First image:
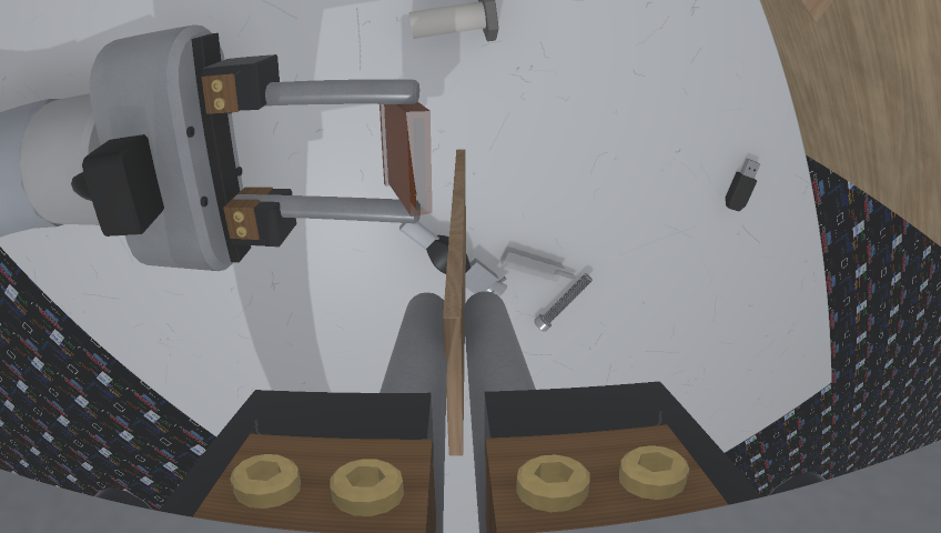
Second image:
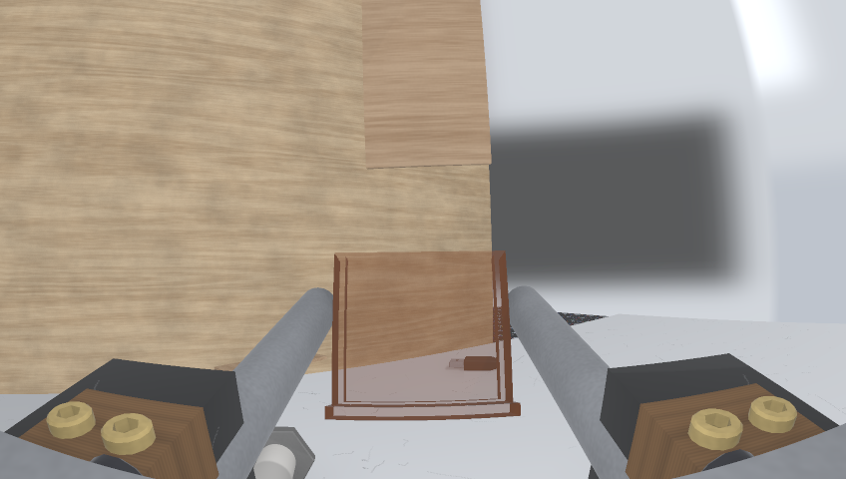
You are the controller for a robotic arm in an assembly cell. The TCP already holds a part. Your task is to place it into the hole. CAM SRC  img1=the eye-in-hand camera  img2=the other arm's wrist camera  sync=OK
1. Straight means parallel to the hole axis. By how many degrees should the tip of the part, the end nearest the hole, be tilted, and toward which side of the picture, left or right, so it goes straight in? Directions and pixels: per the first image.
22° to the left

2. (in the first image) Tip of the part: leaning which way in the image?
Right

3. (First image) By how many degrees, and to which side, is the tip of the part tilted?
22° to the right

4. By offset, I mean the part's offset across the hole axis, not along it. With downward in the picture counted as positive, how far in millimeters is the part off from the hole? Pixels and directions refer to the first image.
+3.4 mm

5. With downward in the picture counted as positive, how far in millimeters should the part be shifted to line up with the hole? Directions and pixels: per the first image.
-3.4 mm

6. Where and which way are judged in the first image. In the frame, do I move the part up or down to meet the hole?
up

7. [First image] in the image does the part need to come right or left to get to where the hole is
left
